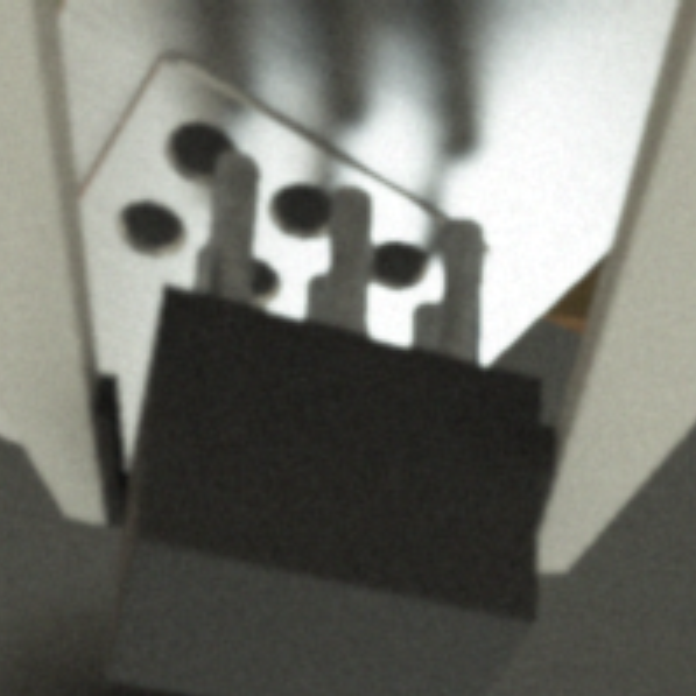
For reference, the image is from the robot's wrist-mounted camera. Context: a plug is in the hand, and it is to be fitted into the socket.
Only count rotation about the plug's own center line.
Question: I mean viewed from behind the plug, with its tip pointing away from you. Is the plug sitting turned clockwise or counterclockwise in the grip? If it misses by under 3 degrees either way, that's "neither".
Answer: clockwise
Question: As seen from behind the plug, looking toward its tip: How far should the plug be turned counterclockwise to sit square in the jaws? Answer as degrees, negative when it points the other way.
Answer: 11
